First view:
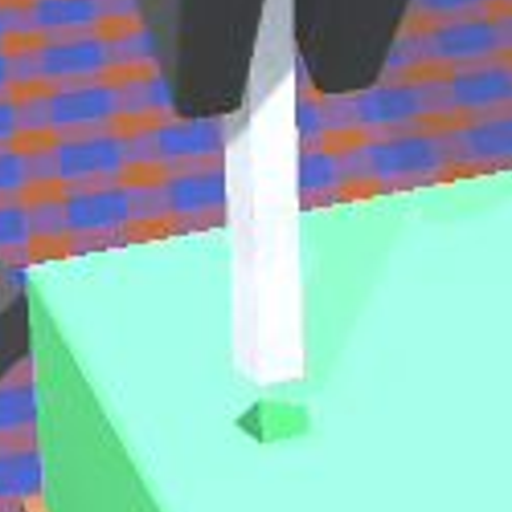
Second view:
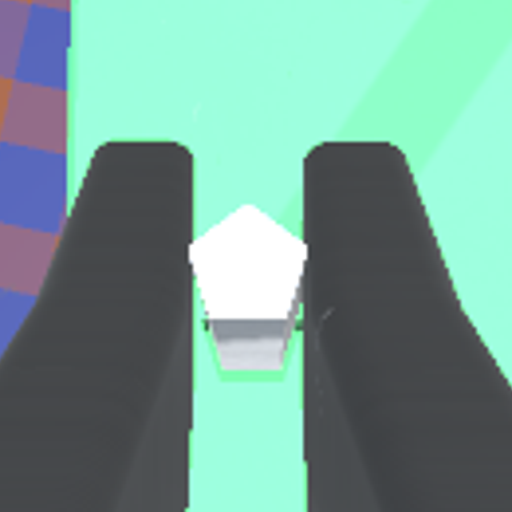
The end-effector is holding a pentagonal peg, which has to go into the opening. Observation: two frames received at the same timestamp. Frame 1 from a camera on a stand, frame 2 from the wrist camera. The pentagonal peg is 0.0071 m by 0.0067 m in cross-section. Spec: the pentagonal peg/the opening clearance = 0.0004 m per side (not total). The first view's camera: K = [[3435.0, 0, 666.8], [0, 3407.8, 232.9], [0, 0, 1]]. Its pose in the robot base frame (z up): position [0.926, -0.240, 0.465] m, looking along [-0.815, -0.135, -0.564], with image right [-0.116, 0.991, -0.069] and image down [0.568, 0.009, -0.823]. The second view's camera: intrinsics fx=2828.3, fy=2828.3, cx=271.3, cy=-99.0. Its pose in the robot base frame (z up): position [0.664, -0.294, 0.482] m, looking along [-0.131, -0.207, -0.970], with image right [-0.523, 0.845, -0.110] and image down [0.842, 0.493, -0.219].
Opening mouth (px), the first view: [274, 421]
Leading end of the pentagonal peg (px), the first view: [271, 364]
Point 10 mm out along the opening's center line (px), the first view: [271, 337]
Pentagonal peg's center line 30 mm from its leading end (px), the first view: [262, 99]
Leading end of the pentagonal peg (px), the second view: [251, 329]
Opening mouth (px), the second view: [252, 338]
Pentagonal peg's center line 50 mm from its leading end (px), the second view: [247, 267]
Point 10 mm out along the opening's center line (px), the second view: [251, 329]
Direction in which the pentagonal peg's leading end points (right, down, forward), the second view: [0.00, 0.22, 0.98]
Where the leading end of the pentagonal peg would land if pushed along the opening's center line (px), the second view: [252, 335]
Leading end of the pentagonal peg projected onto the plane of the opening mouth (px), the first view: [273, 419]
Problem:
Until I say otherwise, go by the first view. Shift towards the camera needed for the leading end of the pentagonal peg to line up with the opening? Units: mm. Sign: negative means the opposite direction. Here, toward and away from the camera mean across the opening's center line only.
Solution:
0.2
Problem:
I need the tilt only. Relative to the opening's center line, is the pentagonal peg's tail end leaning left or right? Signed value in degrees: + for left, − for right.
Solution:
0.2
